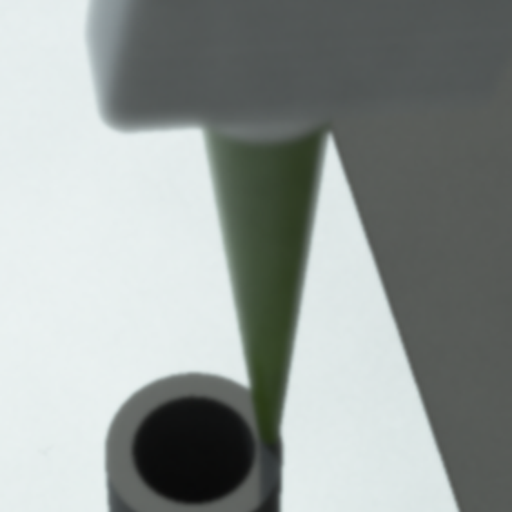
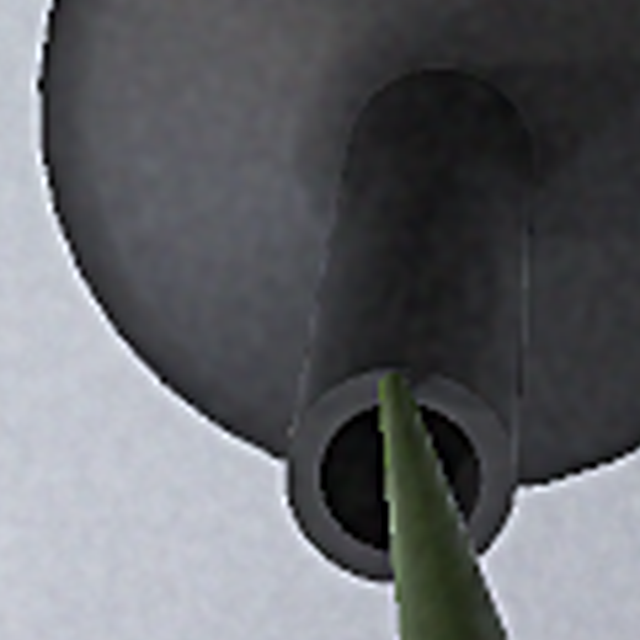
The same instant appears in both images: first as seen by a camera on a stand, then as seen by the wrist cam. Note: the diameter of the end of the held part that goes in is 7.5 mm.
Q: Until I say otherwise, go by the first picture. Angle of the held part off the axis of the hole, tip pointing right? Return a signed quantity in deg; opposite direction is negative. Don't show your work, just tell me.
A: 1
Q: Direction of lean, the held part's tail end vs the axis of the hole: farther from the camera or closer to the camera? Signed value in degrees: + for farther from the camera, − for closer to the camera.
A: -8
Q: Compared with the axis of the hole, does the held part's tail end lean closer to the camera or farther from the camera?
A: Closer
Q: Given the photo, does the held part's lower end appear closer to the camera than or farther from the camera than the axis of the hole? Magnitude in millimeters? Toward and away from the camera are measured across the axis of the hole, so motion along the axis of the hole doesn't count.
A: 1.1 mm farther
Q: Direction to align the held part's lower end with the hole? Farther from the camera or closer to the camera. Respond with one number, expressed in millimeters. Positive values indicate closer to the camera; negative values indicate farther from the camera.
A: 1.1
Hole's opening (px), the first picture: (193, 450)
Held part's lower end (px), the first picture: (269, 433)
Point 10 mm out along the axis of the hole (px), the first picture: (192, 375)
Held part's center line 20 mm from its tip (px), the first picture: (267, 318)
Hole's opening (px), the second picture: (400, 478)
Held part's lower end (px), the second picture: (393, 386)
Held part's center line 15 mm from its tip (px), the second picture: (422, 509)
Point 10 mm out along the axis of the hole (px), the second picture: (391, 554)
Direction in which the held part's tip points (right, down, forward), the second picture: [-0.14, -0.34, 0.93]
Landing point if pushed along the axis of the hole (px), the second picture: (393, 384)
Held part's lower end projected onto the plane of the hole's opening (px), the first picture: (269, 435)
